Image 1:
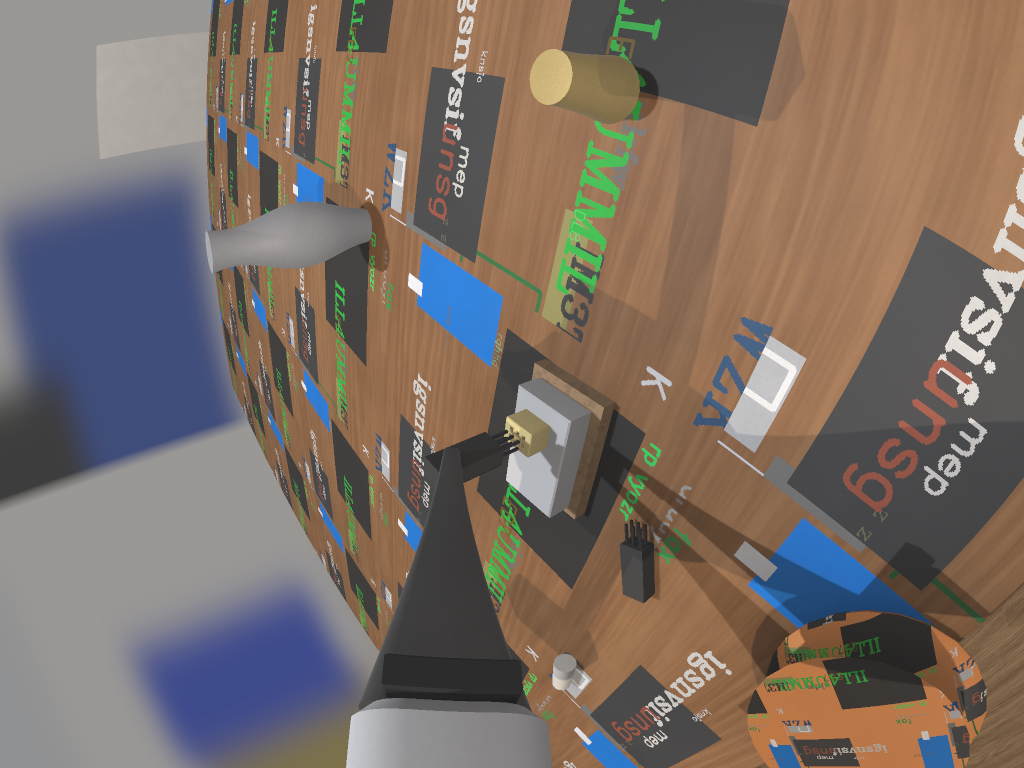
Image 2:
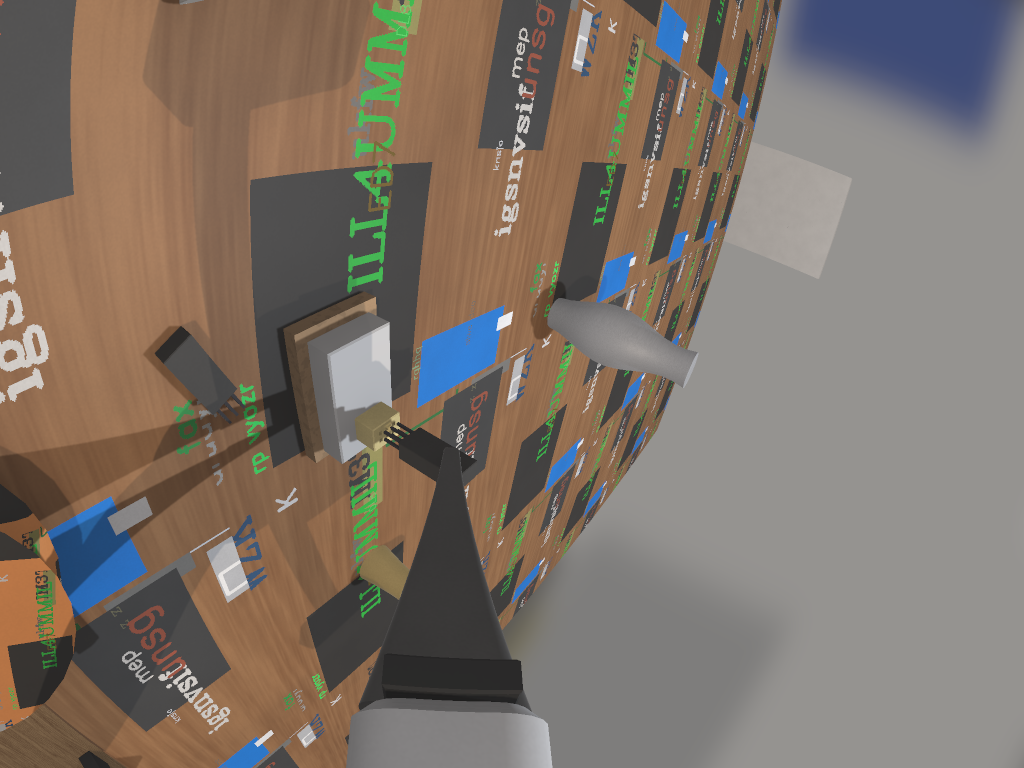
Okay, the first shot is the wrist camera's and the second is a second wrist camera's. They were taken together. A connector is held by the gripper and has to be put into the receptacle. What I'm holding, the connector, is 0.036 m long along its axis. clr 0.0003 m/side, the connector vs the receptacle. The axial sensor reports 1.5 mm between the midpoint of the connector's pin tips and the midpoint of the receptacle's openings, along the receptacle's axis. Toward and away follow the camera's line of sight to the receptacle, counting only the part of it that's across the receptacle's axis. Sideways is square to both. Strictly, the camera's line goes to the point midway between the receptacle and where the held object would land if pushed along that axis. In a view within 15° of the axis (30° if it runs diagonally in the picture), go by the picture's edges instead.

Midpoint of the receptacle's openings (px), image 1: (516, 437)
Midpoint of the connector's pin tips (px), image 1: (512, 439)
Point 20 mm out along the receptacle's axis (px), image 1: (475, 455)
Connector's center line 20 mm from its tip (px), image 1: (470, 458)
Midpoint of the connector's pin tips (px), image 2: (391, 431)
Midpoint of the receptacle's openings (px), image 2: (387, 432)
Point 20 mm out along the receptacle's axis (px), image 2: (426, 457)
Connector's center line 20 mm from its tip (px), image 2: (430, 455)
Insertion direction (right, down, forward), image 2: [-0.83, -0.40, 0.40]
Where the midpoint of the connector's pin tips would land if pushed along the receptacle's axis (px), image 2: (388, 429)
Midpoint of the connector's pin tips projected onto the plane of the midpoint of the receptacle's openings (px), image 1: (515, 438)
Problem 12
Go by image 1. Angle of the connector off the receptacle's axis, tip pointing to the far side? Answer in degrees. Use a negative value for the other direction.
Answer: 0
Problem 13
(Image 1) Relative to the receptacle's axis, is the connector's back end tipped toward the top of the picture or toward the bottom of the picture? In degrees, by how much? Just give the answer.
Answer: 0 degrees
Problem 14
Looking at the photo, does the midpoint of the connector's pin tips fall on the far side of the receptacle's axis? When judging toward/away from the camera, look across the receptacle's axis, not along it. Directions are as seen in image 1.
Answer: Yes
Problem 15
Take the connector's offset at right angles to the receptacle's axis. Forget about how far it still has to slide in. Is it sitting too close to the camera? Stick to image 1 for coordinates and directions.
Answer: No
